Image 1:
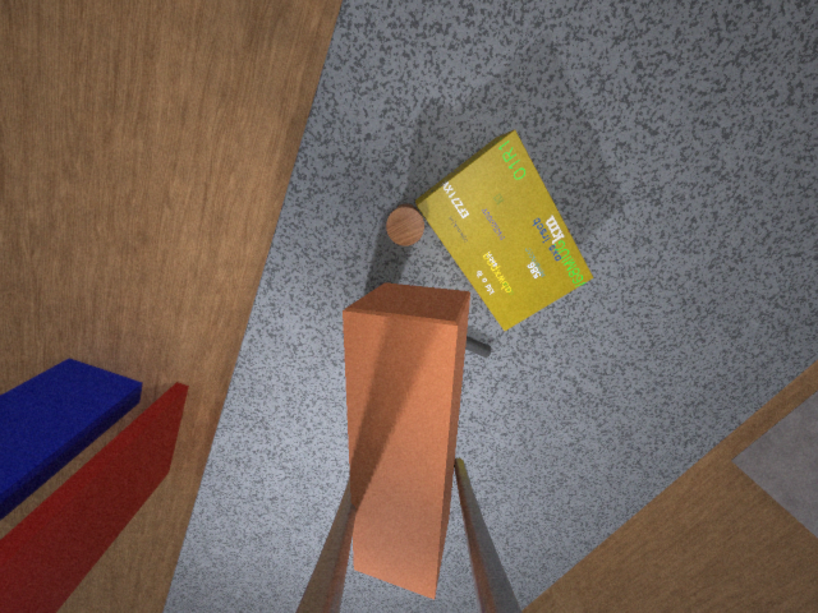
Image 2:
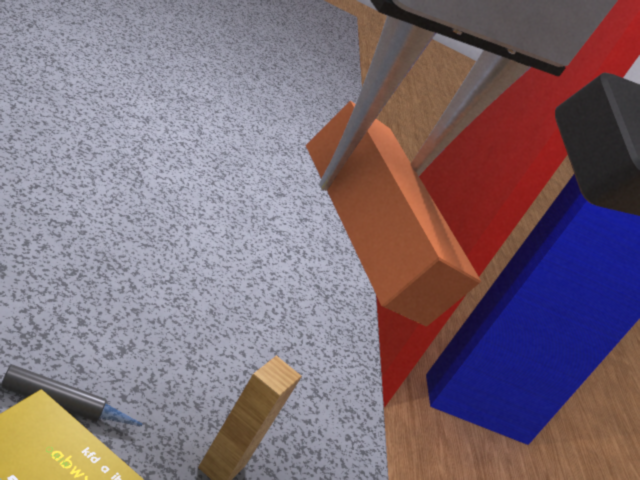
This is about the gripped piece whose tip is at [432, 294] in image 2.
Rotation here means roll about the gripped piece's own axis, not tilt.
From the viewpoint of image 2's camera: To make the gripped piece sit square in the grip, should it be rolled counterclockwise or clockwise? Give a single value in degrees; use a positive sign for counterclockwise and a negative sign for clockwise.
17
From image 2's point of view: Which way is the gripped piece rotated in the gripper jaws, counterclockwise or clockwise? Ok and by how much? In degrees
clockwise, 17 deg
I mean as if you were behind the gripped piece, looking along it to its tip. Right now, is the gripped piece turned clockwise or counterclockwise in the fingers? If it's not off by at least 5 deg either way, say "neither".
counterclockwise
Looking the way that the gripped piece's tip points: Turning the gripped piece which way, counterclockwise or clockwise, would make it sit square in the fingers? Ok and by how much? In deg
clockwise, 17 deg
